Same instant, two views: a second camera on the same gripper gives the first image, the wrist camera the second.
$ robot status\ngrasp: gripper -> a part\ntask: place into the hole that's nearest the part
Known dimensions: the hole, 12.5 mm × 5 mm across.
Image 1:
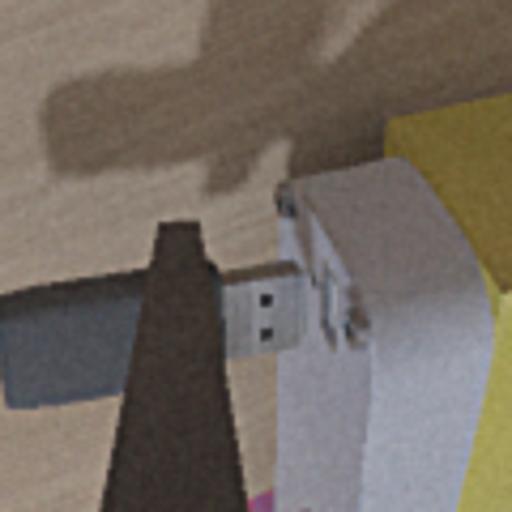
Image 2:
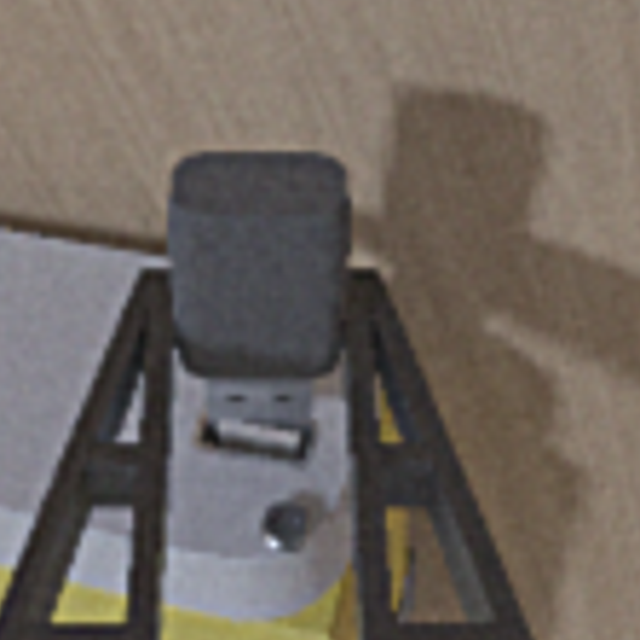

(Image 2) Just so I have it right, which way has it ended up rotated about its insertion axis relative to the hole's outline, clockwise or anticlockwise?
Anticlockwise
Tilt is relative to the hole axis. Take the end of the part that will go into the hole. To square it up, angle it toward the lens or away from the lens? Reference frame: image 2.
Toward the lens
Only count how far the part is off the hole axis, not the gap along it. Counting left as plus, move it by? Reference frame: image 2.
1 mm
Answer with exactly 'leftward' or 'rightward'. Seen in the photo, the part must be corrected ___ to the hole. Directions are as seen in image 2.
leftward
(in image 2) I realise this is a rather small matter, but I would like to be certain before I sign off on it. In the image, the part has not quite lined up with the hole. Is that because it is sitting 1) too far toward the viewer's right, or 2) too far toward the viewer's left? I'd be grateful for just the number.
1
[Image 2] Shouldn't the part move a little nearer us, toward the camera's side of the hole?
Yes
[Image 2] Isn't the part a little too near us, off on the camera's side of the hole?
No
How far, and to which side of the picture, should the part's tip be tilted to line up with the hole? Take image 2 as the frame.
5° to the right
